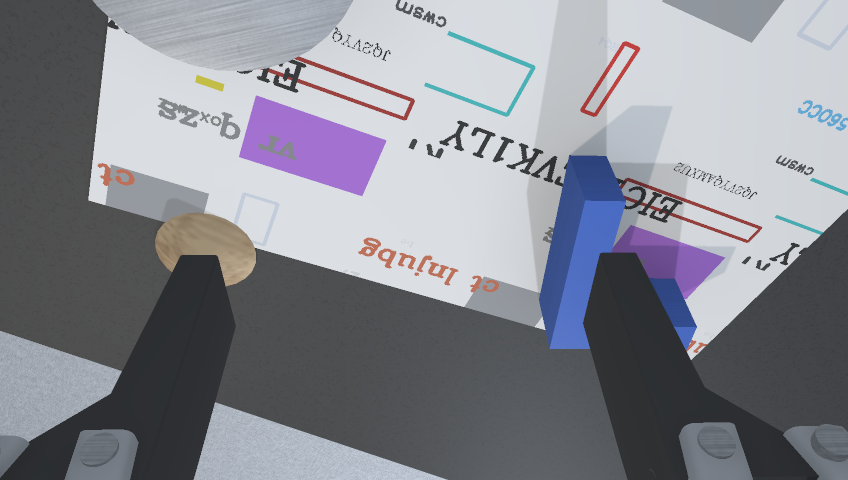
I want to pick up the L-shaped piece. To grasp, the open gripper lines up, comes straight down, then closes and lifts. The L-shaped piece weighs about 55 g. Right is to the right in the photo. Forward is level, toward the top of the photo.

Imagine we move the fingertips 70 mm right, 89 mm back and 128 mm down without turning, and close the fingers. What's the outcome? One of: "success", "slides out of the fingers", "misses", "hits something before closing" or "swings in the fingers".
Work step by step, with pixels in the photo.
Open fingertips: [498, 227] and [654, 227]
Their height above the table: 8 mm
Way in: clear.
The fingers overlap it by 23 mm from their tips.
Width at the pads: 15 mm
Once gripped, the pads press on it head-on.
Weight: about 55 g
Center of mass: [597, 278], 25 mm horizontally from the middle of where it's gripped
The pads can hold that.
Answer: success
